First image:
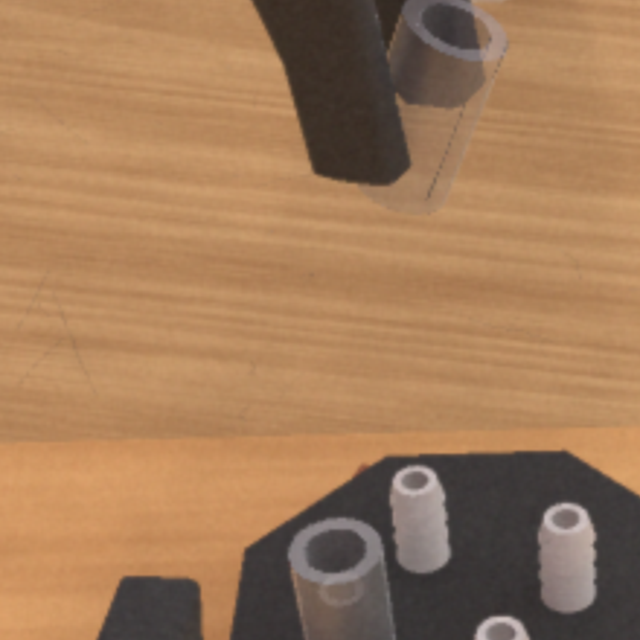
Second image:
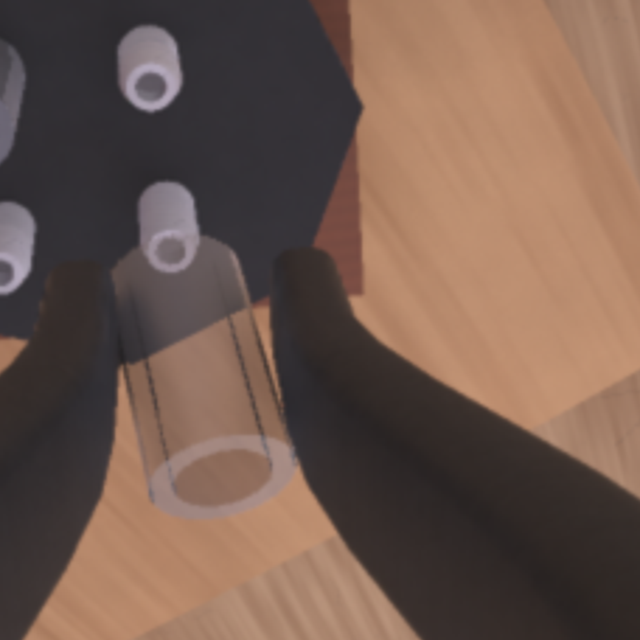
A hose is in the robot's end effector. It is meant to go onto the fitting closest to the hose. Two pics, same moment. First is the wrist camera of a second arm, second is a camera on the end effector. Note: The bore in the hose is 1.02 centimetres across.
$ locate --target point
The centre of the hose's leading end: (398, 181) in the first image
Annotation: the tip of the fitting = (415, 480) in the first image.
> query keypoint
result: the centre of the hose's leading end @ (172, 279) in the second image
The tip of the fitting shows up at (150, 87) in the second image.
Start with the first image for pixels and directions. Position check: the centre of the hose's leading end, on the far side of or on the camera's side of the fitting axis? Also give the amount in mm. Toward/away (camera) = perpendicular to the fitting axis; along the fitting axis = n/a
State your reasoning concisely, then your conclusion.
The first image: leading end at (398, 181), fitting at (415, 480)
The second image: leading end at (172, 279), fitting at (150, 87)
Let g be the gap along the axis, d the offset away from the first image's camera, and s the offset to the right in the first image
s ≈ 2.6 mm
In the first image it looks 44.1 mm out along the axis: 0.75 g + 0.66 d = 44.1
In the second image it looks 0.3 mm across the axis (right is positive): 0.86 d + 0.51 s = 0.3
Solving: g = 59.8 mm, d = -1.2 mm
So: camera's side, 1.2 mm
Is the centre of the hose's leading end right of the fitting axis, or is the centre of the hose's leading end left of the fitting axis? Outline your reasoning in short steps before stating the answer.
Leading end at (398, 181), fitting at (415, 480)
Gap along the axis ≈ 60.0 mm
Pushed straight on, it lands at (430, 483)
Its miss has a component of 15.1 px right
Scale that way ≈ 5.73 px/mm
Offset = 15.1 / 5.73 = 2.6 mm
So: right
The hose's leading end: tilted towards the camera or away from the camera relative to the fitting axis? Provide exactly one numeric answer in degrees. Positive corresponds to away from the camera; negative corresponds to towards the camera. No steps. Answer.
6
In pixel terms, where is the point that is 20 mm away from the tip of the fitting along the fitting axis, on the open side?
(404, 390)
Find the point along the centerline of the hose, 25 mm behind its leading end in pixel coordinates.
(451, 37)
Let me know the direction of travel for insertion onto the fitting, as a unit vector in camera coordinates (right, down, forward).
[0.04, 0.68, 0.73]
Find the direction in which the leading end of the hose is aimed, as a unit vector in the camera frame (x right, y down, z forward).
[-0.34, 0.60, 0.72]
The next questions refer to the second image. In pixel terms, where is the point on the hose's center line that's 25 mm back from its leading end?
(219, 464)
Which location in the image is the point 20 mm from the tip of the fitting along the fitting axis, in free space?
(155, 131)
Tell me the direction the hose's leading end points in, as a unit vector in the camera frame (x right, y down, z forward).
[-0.22, -0.77, 0.59]
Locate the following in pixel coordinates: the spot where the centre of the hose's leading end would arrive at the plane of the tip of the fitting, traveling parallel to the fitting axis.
(154, 104)
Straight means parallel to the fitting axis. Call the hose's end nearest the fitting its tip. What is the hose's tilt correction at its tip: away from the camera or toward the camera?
The tip needs 22° away from the camera.
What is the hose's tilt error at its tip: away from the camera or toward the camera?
The tip is off by 22° toward the camera.
